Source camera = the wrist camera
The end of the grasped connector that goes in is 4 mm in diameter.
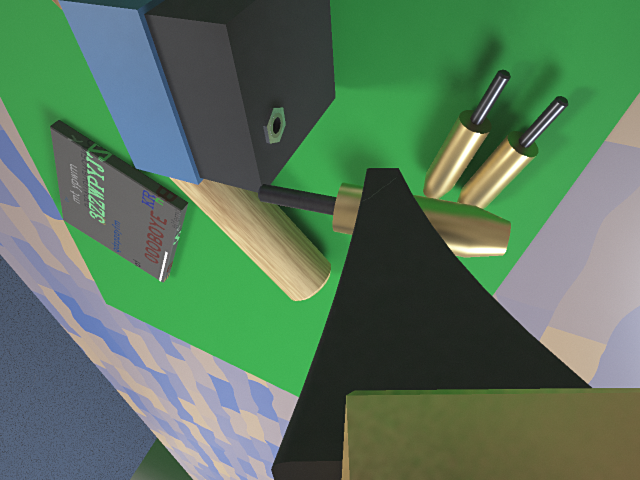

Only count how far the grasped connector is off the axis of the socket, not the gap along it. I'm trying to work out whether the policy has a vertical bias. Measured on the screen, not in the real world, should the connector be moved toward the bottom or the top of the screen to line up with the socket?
Top

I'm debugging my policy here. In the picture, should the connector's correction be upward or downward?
Upward

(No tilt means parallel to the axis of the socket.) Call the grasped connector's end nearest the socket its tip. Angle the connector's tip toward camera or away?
away

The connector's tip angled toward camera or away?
toward

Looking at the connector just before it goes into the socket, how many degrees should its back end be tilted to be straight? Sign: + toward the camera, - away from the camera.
+8.2°

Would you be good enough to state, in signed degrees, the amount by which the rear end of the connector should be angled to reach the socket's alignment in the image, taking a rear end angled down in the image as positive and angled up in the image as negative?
+2.9°

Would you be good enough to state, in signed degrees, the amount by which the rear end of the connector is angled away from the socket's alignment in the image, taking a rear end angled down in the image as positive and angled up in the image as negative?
-2.9°

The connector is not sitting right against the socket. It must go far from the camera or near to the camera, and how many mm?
Far from the camera, by 22.2 mm.

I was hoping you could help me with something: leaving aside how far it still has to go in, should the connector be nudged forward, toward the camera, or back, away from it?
back

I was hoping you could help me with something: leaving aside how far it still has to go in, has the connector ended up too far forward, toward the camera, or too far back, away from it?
forward
